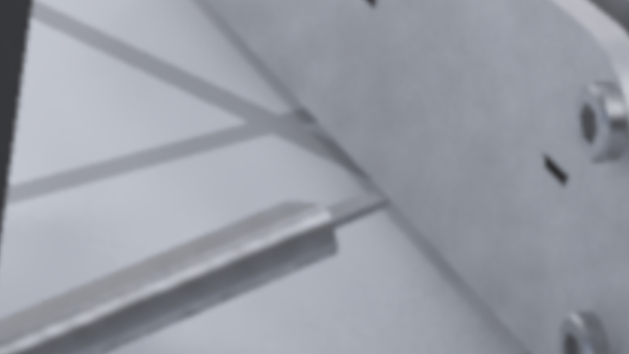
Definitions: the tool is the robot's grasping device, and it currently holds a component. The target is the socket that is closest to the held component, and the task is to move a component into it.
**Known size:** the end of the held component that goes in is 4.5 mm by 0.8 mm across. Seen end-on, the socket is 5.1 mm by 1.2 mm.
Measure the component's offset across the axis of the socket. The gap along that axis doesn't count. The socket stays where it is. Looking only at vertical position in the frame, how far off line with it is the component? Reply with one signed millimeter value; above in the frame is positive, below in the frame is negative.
-0.8 mm

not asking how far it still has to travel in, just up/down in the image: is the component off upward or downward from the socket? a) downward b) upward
a

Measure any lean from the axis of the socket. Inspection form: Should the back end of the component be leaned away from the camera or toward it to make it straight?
The back end should be leaned 12° away from the camera.

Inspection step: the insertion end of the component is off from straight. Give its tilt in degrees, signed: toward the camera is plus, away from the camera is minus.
-12°

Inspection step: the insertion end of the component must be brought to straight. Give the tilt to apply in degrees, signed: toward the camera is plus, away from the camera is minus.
12°

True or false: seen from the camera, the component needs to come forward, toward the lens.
True

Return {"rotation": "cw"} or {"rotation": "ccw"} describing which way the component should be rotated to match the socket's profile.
{"rotation": "cw"}

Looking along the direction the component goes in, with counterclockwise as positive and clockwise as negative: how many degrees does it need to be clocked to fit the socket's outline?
-16°

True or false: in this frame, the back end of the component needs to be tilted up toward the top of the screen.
True

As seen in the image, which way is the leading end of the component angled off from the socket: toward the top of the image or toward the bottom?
top
